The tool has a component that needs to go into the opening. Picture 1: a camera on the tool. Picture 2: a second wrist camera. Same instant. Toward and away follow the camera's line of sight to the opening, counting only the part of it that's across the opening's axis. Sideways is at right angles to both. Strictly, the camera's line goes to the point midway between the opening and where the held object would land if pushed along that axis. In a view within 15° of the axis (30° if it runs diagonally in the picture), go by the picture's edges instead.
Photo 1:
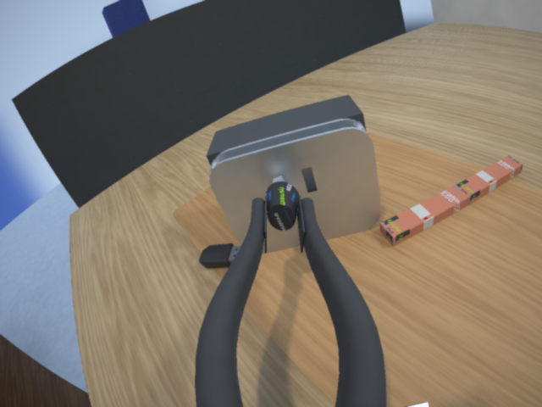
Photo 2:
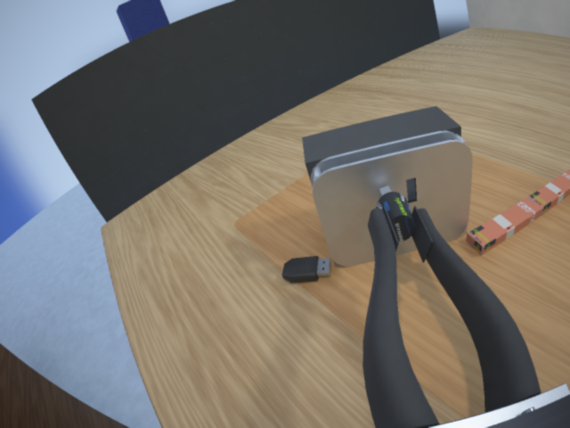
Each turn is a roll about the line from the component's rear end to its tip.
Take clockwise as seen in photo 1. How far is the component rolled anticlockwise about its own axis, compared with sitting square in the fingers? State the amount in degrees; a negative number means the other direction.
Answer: +25
